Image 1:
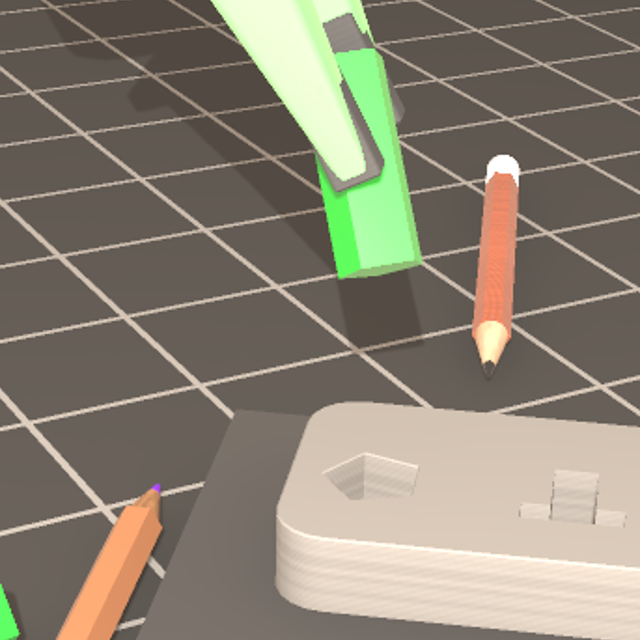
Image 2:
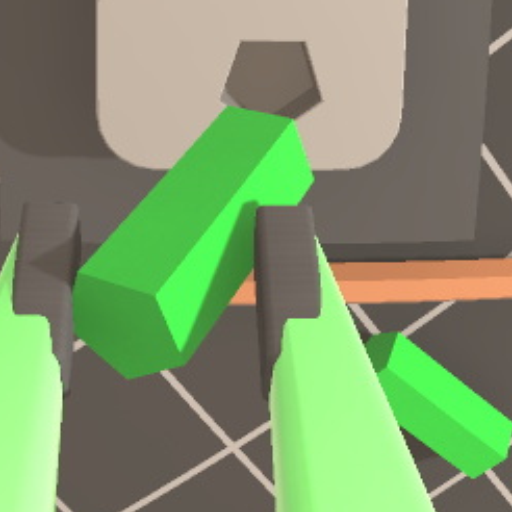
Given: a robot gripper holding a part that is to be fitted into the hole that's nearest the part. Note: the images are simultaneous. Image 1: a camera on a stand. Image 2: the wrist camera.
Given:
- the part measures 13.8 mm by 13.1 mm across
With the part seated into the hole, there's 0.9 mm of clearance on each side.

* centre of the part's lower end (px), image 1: (382, 269)
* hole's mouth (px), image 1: (373, 477)
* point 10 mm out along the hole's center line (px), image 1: (375, 423)
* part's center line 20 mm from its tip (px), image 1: (359, 146)
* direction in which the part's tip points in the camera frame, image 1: [0.19, 0.98, -0.07]
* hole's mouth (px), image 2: (271, 84)
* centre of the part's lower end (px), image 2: (261, 153)
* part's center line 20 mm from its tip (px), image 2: (186, 247)
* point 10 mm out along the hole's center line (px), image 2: (277, 100)
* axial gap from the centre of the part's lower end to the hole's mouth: 35.1 mm
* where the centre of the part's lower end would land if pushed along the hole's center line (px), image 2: (242, 86)
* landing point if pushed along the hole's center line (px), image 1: (375, 464)
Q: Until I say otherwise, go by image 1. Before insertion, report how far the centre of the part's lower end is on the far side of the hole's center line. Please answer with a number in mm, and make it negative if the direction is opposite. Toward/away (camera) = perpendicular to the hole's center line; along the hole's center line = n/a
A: 4.5
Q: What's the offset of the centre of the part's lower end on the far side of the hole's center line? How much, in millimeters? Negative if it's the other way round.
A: 4.5
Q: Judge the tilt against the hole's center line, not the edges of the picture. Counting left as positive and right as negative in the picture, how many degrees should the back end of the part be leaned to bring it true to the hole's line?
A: -13°
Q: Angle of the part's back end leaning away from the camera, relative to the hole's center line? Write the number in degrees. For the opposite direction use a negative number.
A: 30
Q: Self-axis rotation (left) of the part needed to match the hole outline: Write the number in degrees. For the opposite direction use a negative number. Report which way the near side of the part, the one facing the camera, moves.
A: 0
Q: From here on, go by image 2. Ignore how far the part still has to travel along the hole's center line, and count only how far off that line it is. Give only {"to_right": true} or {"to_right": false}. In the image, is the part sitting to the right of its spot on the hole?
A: {"to_right": false}
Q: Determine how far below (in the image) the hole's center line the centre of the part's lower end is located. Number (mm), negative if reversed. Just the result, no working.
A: 0.3
